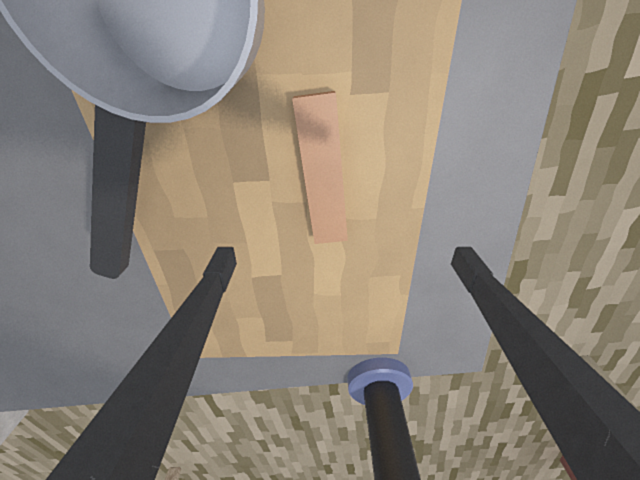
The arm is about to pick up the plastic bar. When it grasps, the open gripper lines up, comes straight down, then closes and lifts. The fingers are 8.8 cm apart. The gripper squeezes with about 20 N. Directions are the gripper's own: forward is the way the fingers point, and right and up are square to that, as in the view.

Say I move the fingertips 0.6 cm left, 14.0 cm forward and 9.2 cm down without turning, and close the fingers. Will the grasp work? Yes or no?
No

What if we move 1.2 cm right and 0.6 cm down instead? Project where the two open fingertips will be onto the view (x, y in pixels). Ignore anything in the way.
(265, 266) and (476, 266)

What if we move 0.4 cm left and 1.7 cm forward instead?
(237, 234) and (430, 234)

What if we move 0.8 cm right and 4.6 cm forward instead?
(271, 206) and (433, 206)

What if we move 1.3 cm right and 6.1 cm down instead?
(280, 352) and (449, 352)

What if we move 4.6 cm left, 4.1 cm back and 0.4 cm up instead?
(32, 329) and (349, 329)

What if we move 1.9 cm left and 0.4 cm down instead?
(190, 263) and (403, 263)

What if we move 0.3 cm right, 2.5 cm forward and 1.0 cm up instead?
(253, 205) and (444, 206)
